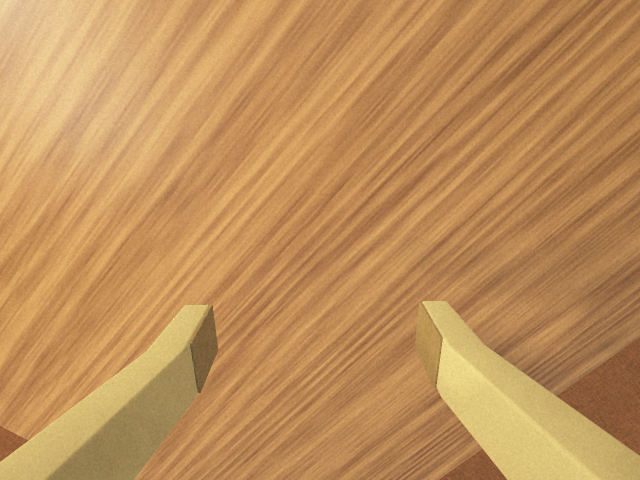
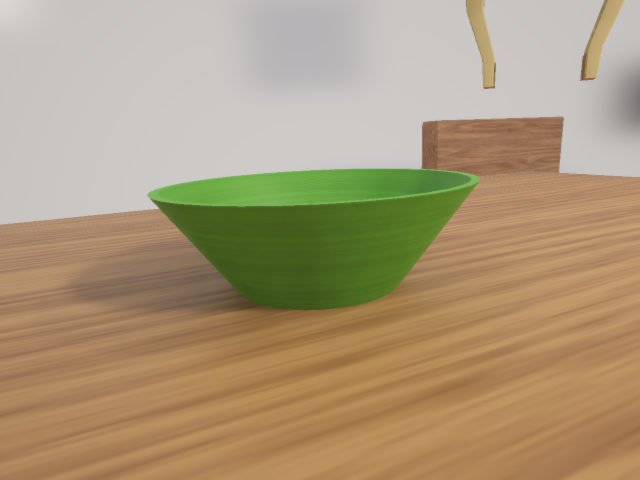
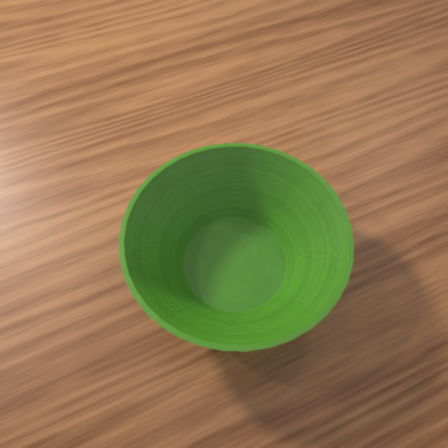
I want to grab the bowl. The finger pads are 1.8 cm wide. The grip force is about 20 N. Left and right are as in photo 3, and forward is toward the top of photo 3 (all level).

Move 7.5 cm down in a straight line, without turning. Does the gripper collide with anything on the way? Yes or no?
No
